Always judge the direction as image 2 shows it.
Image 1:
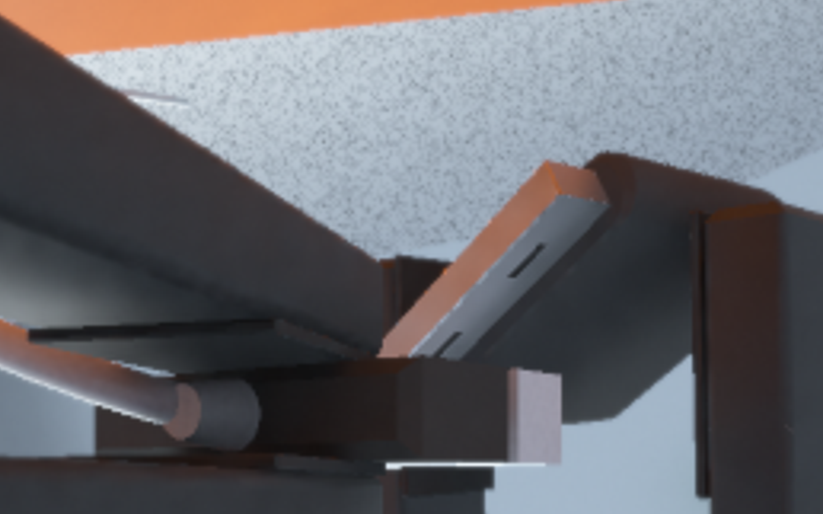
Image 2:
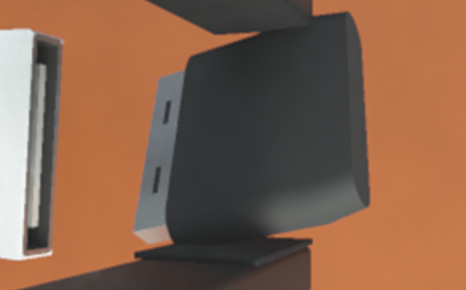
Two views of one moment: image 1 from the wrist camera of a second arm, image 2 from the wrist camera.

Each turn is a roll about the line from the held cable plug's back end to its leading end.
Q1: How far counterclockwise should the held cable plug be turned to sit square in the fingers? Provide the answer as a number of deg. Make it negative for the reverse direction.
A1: 31

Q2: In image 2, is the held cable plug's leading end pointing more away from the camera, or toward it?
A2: Away

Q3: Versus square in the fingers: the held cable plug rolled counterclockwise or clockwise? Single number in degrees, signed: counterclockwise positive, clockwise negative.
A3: -31
